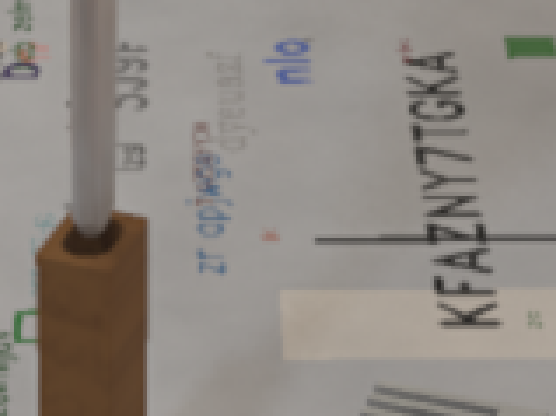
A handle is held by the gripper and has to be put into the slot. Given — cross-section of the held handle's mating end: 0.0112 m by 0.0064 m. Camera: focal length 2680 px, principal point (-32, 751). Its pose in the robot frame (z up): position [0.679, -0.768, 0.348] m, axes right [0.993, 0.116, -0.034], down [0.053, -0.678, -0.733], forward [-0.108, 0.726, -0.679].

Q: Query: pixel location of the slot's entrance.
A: (92, 236)
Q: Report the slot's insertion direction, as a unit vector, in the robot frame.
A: [0.00, 0.00, -1.00]
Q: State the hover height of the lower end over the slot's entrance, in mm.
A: 2.2
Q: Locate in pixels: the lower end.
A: (93, 227)
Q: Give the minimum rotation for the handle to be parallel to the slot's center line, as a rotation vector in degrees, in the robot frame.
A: [0, 0, 0]
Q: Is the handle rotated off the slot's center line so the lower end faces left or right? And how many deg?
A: 0 degrees
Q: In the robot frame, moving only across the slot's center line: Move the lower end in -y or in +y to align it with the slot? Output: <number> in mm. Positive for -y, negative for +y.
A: -0.2
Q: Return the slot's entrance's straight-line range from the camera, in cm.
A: 51.3 cm
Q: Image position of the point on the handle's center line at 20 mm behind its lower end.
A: (93, 132)
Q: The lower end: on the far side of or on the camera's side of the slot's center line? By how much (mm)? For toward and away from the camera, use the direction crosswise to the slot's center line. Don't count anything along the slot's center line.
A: 0.3 mm to the camera's side
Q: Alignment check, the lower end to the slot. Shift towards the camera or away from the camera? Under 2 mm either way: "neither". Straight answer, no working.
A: neither
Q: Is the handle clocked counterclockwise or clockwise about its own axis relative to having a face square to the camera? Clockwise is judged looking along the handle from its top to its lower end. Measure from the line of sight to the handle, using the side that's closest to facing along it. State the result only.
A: Clockwise
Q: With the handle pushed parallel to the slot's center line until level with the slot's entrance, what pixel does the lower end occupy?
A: (93, 237)
